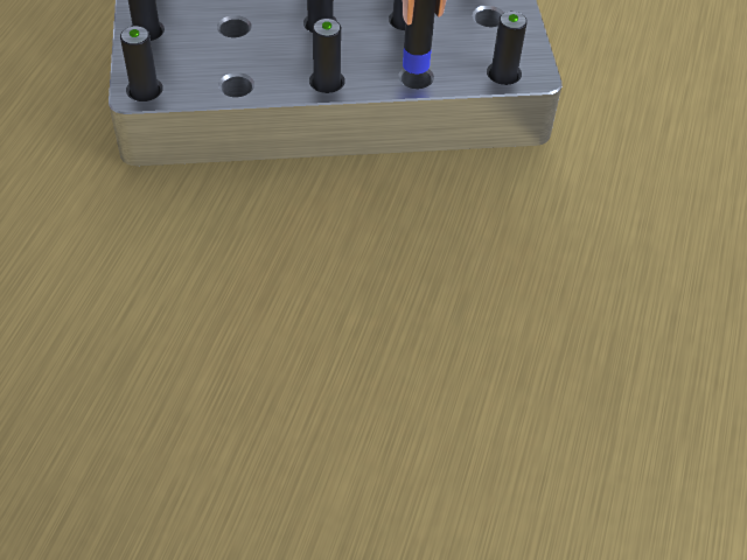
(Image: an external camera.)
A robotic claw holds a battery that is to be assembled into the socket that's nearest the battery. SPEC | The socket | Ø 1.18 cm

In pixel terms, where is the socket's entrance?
(416, 76)
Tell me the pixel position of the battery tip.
(416, 65)
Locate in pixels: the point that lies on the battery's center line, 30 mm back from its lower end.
(421, 1)
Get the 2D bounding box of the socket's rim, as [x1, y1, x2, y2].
[401, 66, 431, 87]
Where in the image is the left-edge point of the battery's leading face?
(403, 64)
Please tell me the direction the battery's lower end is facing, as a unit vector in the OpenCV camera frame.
[-0.03, 0.61, 0.79]
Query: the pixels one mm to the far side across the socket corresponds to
1.7
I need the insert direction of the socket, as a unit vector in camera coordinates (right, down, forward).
[-0.03, 0.61, 0.79]
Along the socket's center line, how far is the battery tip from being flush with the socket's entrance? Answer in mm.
5 mm
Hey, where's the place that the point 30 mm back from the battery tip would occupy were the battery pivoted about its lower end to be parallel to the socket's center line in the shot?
(421, 1)
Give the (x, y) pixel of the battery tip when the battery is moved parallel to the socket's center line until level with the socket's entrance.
(415, 75)
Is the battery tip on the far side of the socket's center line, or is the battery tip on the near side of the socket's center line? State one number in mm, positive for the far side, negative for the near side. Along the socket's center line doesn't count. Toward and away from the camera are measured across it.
1
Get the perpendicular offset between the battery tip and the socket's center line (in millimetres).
1 mm
